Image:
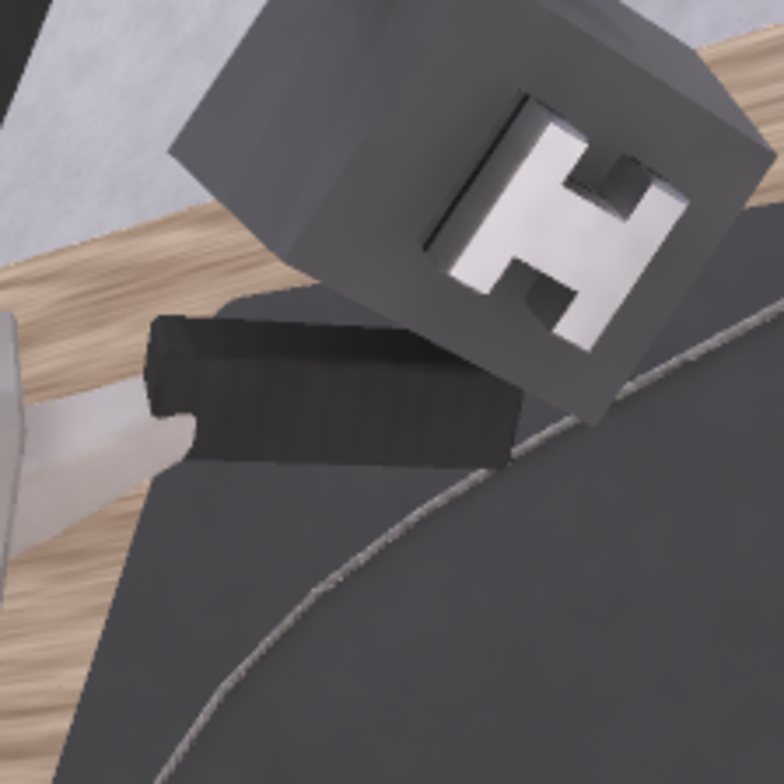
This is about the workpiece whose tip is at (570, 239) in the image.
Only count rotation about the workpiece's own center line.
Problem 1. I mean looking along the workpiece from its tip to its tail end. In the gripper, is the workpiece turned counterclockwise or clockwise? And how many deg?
Clockwise, 25°

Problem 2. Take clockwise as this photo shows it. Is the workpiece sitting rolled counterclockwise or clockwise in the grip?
Clockwise

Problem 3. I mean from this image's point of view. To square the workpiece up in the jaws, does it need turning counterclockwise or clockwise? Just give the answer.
Counterclockwise
